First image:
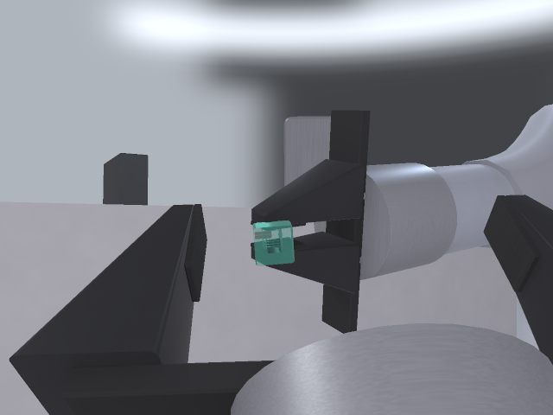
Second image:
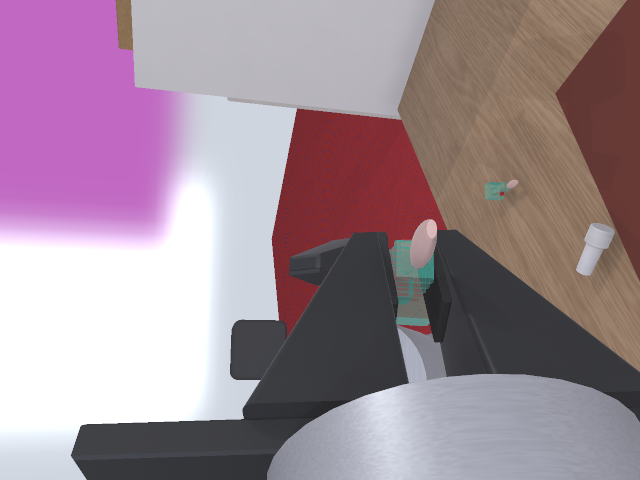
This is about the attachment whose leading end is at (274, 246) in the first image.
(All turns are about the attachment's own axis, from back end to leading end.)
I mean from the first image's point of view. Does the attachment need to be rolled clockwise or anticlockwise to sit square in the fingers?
clockwise
